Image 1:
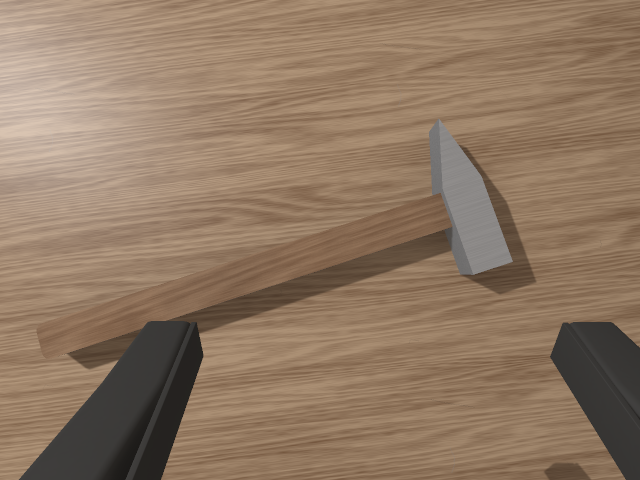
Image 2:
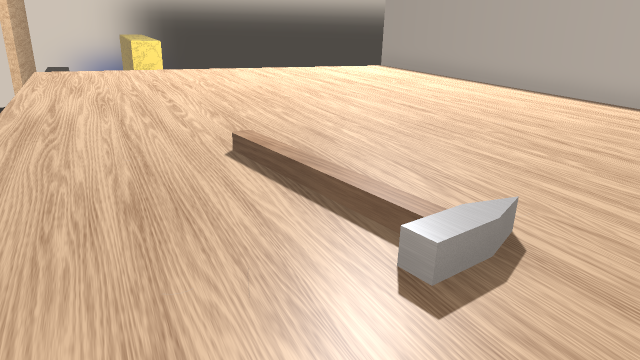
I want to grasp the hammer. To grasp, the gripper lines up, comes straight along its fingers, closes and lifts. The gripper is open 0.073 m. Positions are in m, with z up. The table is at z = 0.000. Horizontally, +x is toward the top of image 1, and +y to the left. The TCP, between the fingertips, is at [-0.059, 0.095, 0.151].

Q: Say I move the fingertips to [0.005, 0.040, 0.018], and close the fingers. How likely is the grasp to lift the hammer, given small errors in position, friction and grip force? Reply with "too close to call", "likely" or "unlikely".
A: likely

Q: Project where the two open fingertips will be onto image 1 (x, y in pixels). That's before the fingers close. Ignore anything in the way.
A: [380, 180] and [518, 179]

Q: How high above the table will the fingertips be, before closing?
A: 0.018 m

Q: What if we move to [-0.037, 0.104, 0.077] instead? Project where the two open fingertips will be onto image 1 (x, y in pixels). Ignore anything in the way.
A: [238, 253] and [426, 253]

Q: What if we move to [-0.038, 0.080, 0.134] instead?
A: [282, 245] and [577, 244]

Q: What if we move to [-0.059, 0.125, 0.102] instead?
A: [155, 317] and [380, 317]
